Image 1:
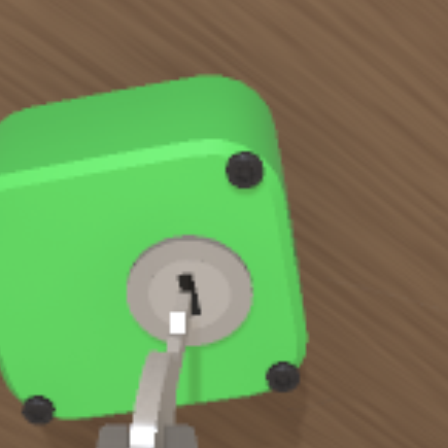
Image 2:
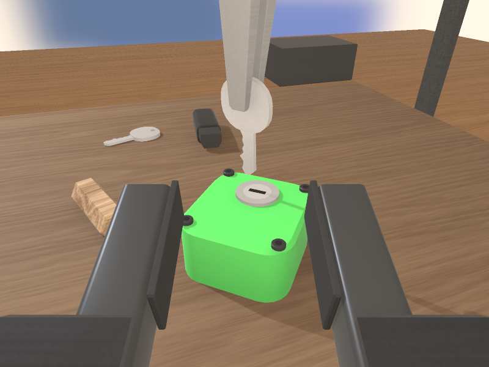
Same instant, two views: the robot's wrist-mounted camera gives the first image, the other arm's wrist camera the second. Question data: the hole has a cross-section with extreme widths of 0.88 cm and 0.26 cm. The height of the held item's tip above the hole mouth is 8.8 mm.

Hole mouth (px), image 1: (189, 295)
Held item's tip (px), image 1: (185, 297)
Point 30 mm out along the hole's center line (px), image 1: (185, 405)
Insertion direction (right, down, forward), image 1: [0.06, -0.56, 0.83]
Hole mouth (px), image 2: (257, 191)
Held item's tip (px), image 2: (248, 173)
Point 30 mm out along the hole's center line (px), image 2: (259, 135)
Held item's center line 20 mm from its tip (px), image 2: (247, 137)
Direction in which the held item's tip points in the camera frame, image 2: [0.03, 0.79, 0.61]
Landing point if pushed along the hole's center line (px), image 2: (248, 188)
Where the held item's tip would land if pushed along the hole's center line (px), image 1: (187, 269)
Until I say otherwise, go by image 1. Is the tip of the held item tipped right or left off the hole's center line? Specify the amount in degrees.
5.8° right
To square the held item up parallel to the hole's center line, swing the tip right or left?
Left
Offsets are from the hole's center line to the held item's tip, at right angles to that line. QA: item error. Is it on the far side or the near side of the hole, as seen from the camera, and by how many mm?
Near side, 5.2 mm
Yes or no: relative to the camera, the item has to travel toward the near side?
No
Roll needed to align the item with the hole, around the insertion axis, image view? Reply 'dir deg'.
ccw 12.3
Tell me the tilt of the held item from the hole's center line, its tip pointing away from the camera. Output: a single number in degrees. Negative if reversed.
-1.1
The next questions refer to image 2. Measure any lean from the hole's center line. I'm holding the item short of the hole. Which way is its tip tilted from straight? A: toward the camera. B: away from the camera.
B
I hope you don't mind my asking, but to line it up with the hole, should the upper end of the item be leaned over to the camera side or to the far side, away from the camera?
Far side
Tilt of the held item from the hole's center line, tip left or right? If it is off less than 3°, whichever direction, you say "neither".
neither
